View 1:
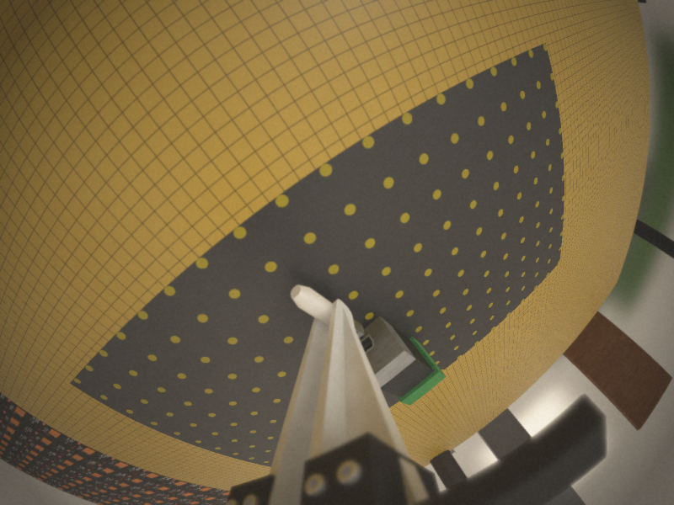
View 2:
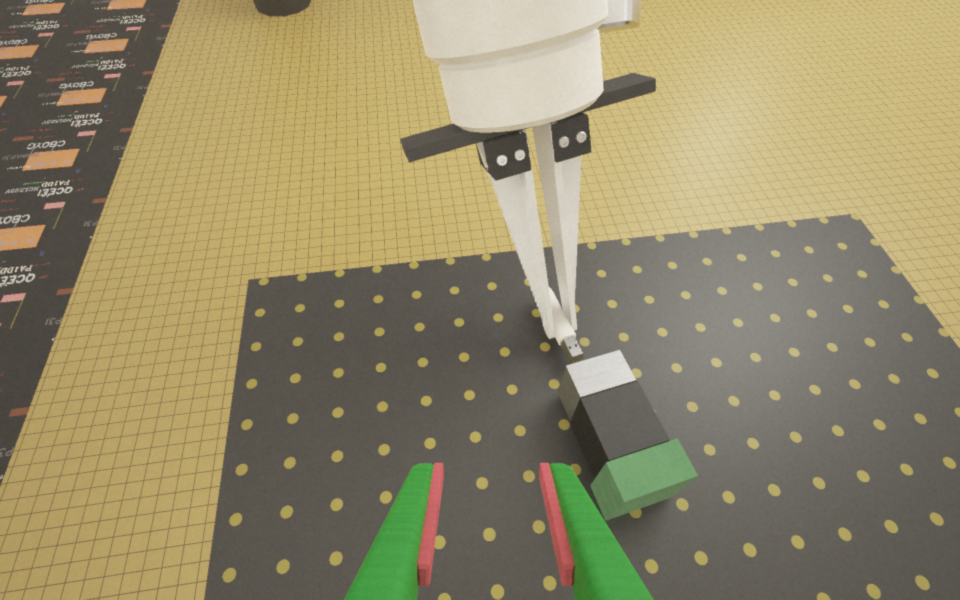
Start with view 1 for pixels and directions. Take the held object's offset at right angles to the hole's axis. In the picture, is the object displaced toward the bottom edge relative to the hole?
No
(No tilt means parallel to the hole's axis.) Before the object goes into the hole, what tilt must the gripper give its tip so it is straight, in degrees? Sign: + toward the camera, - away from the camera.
-2°
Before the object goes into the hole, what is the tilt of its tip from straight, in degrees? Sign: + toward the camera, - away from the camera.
+2°
